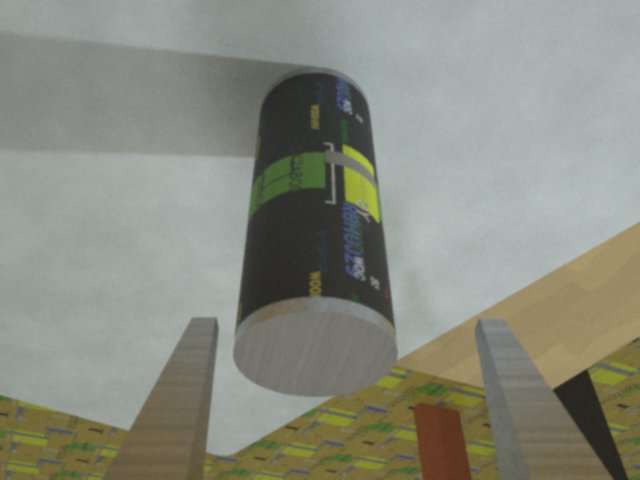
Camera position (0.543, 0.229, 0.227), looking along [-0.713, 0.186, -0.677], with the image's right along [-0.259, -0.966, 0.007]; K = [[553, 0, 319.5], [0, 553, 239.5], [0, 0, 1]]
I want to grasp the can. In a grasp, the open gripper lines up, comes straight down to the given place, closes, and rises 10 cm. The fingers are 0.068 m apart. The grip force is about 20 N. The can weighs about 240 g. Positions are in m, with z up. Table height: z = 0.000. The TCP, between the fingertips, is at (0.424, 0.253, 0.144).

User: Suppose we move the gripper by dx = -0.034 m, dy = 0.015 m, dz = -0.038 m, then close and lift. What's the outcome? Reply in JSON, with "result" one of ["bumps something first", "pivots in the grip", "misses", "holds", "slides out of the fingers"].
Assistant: {"result": "holds"}
